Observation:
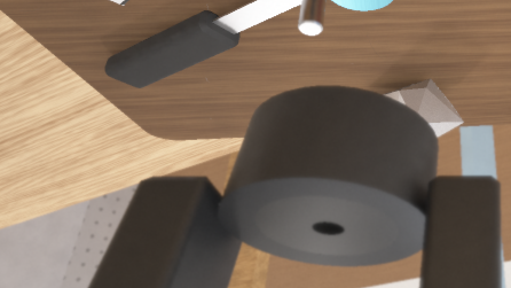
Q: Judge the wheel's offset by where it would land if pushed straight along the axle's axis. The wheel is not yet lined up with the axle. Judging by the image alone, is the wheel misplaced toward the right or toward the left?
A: Toward the right

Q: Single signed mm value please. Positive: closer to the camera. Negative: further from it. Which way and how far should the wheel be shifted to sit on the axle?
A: 2

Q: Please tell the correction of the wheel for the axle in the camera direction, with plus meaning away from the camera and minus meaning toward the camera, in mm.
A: -2 mm

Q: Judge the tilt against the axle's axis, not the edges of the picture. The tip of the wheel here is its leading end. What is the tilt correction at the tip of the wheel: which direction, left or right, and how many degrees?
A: Left, 7°

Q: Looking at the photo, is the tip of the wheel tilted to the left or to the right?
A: To the right.

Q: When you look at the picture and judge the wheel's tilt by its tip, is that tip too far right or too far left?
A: The tip is too far right.

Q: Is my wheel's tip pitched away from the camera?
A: Yes.
